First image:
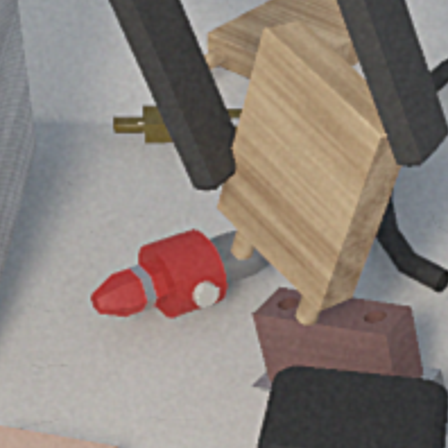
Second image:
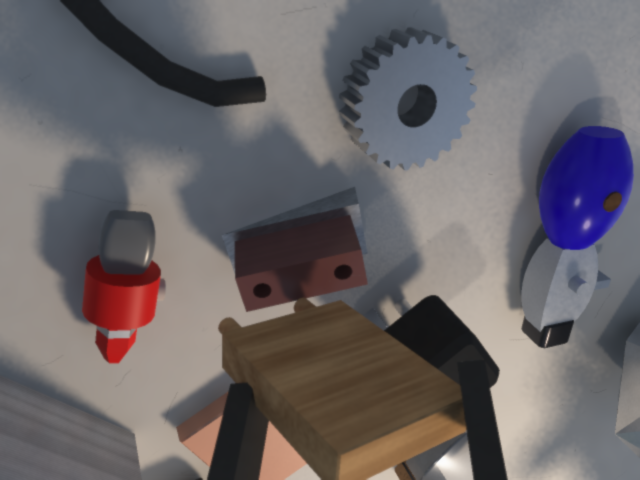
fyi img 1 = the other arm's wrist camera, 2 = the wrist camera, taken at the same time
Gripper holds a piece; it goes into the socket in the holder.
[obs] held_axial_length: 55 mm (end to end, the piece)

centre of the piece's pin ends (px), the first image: (273,286)
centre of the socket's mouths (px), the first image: (331,310)
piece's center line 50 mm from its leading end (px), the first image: (332,97)
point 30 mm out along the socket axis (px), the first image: (303,183)
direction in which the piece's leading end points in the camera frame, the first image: [-0.35, 0.65, 0.68]
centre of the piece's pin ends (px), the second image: (264,314)
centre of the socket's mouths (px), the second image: (302,281)
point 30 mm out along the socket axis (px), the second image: (315,362)
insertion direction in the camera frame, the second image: [-0.12, -0.54, 0.83]
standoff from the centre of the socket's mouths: 6.0 mm
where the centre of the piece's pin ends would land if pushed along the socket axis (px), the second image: (263,299)
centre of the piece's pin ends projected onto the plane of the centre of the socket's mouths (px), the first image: (279,310)
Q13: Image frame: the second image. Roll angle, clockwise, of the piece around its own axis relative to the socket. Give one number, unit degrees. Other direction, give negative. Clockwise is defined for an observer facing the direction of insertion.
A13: 17.9
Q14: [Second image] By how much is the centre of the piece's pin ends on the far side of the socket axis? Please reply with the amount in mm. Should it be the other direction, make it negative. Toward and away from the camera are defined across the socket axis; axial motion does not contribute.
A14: 4.4
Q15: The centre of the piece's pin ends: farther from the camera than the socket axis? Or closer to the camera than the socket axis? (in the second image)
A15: farther
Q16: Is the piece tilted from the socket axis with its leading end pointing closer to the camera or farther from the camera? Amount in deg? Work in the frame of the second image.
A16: farther, 5.5°
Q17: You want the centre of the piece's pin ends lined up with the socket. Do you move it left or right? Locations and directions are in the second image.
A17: right
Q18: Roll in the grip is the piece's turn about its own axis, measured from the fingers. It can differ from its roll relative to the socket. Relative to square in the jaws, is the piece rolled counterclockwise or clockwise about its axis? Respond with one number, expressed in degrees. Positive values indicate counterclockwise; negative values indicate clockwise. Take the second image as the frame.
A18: -18.9
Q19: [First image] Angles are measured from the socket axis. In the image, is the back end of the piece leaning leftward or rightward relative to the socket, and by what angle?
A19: Rightward, 22.8°
